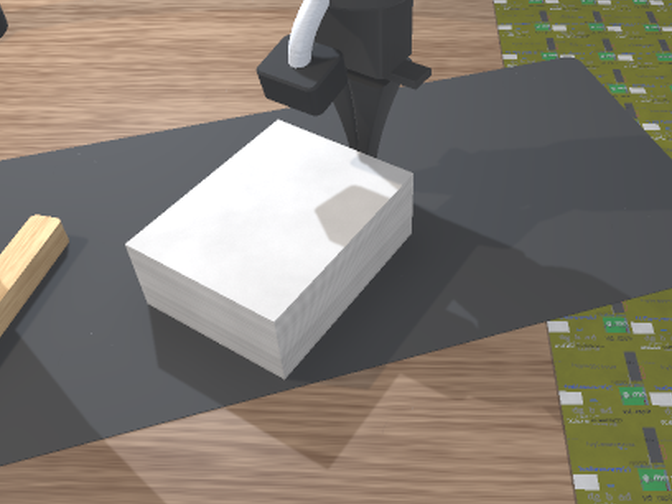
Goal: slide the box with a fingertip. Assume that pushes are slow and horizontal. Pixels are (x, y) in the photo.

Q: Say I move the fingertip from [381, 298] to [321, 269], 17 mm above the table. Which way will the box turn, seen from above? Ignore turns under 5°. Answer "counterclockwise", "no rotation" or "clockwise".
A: no rotation
